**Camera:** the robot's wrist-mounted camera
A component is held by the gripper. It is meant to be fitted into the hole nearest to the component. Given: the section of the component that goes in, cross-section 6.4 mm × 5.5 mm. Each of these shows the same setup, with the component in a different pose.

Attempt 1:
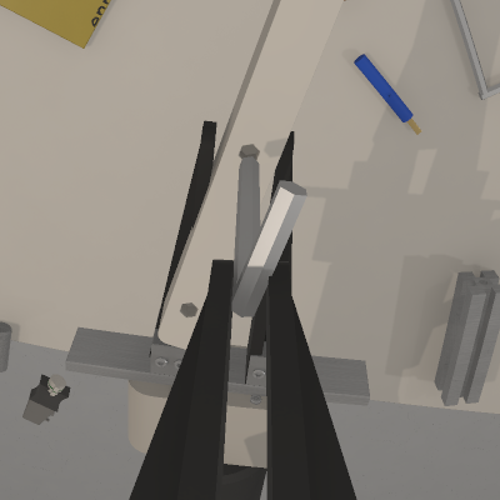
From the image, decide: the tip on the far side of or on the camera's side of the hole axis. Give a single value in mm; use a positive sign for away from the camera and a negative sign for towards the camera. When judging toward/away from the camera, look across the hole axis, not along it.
-0.1

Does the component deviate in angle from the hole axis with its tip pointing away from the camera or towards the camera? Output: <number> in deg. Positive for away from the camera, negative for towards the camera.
0

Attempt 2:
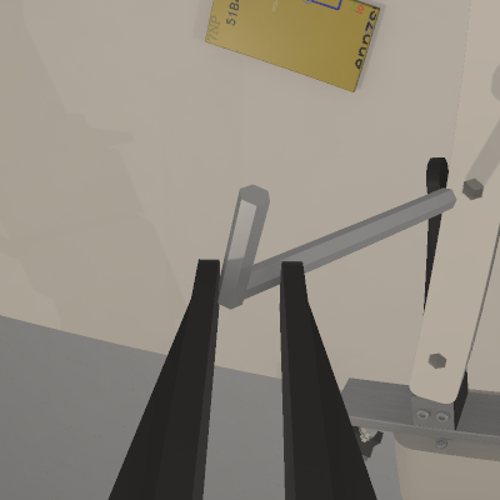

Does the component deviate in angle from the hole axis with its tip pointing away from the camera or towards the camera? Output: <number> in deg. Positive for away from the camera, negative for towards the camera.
-7

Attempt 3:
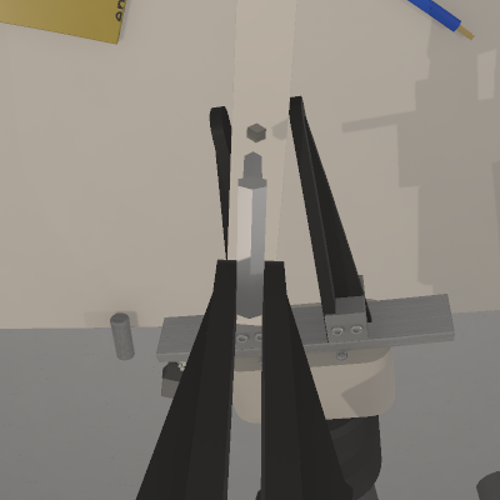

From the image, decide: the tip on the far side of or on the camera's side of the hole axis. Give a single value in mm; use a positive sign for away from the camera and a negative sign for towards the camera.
3.8

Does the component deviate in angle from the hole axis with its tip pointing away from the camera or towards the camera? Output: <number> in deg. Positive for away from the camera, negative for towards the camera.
6

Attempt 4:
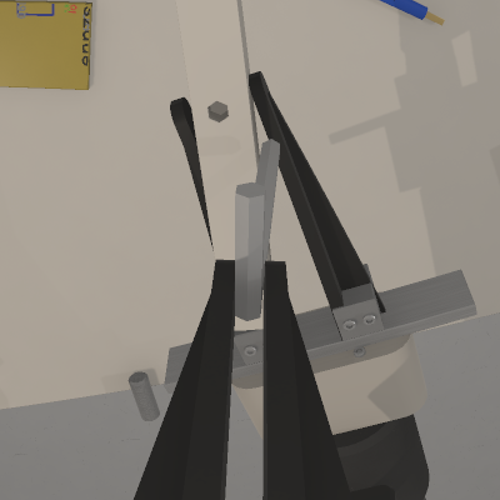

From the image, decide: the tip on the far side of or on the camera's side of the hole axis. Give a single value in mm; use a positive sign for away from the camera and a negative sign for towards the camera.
9.0

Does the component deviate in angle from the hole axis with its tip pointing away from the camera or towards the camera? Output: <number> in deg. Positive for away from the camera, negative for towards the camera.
-4

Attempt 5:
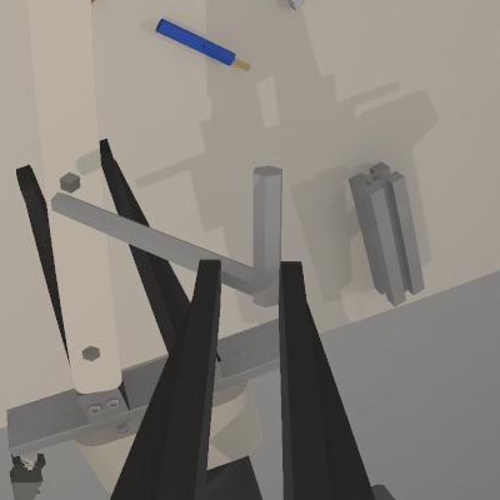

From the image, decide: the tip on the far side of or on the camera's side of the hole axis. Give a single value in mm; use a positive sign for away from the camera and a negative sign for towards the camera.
0.0

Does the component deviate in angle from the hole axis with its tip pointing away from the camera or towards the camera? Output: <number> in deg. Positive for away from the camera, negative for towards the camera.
1

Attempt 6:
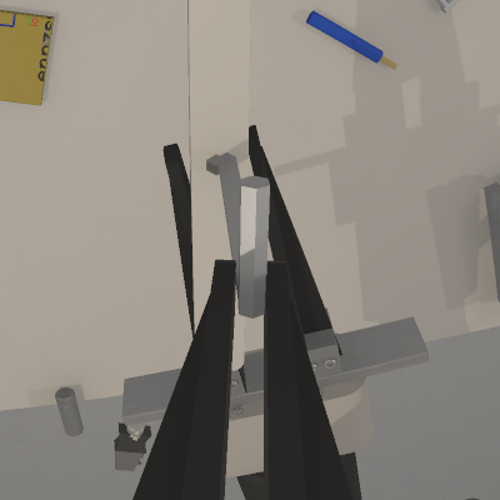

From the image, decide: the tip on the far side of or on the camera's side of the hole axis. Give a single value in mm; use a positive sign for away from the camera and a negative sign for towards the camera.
-0.8

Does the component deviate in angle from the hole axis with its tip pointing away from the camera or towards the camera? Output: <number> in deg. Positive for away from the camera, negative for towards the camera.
0

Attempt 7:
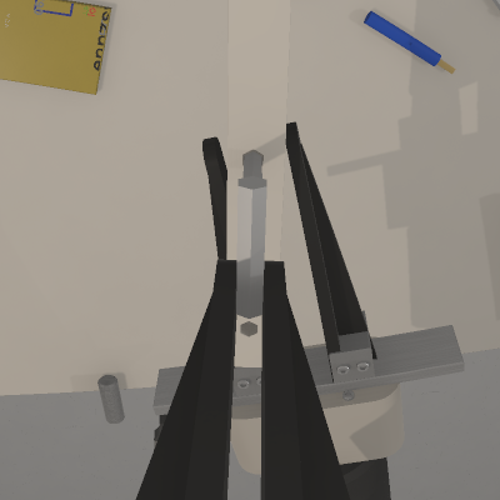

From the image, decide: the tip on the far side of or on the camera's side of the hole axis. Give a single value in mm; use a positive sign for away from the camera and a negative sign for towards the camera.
0.0

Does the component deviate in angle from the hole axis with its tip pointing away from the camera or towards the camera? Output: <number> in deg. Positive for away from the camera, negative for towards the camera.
0

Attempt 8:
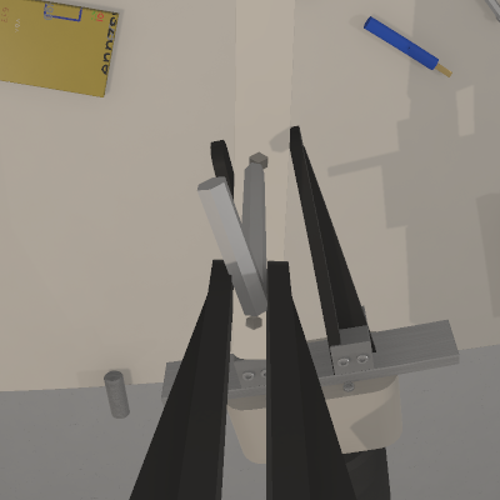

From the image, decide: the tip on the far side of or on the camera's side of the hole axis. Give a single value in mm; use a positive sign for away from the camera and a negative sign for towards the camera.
-1.7

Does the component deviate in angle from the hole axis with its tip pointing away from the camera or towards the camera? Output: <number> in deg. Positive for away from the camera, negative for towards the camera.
3
